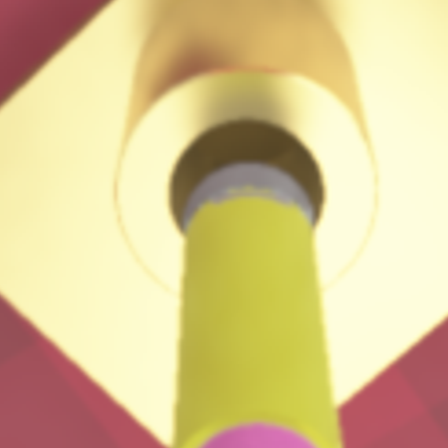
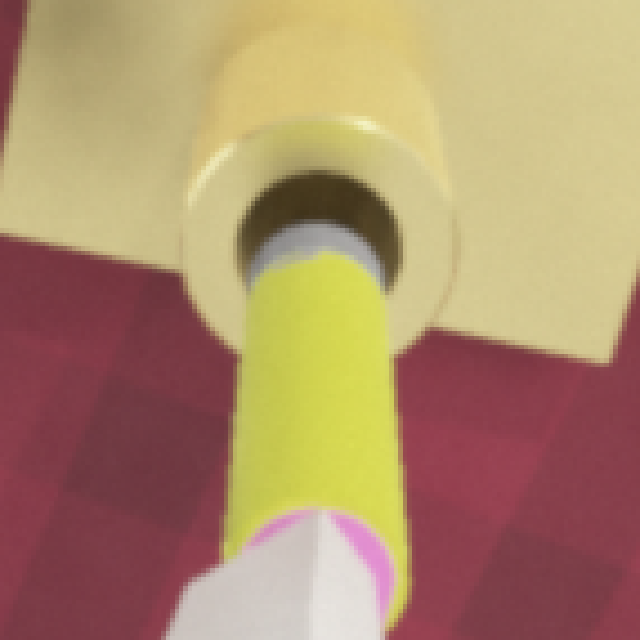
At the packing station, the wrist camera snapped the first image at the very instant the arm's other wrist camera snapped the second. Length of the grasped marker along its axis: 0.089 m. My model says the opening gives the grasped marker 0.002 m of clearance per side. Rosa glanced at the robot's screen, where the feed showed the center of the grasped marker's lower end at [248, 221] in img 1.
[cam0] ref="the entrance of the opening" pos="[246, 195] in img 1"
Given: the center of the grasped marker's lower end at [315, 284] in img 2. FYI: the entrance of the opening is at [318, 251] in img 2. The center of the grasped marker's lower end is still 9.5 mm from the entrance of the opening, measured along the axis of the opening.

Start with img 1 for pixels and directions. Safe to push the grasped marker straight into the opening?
Yes. It's lined up and straight, so push it straight in.
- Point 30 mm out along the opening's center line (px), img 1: [248, 298]
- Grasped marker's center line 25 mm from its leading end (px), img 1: [251, 312]
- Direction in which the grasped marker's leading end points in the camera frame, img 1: [0.00, -0.41, 0.91]
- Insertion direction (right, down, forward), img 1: [0.00, -0.41, 0.91]
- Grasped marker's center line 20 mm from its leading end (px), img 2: [315, 362]
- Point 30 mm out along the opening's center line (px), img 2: [320, 364]
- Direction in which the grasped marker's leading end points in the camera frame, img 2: [0.00, -0.41, 0.91]
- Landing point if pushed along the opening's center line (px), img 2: [315, 252]
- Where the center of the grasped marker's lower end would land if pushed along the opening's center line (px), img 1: [247, 192]
